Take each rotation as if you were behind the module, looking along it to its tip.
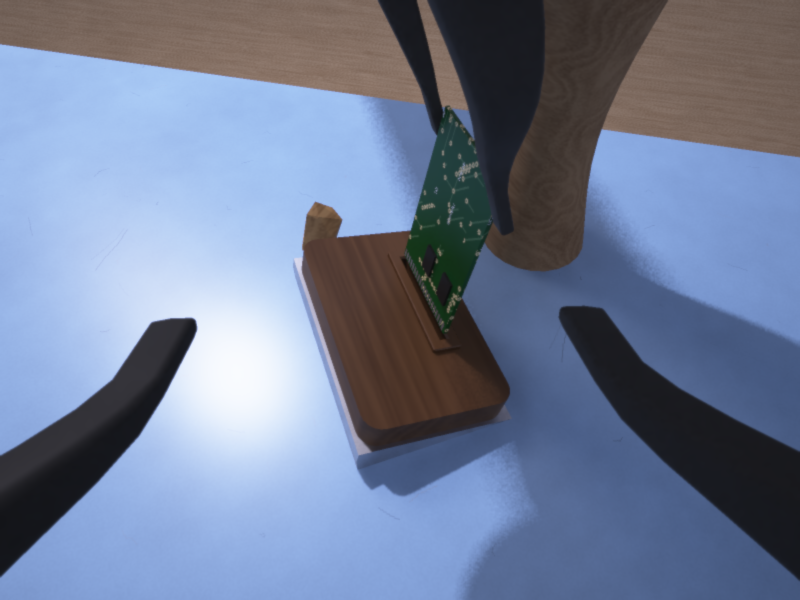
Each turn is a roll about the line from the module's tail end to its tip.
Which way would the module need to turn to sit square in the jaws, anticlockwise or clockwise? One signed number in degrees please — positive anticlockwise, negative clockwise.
0
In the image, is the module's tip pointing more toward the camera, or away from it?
away
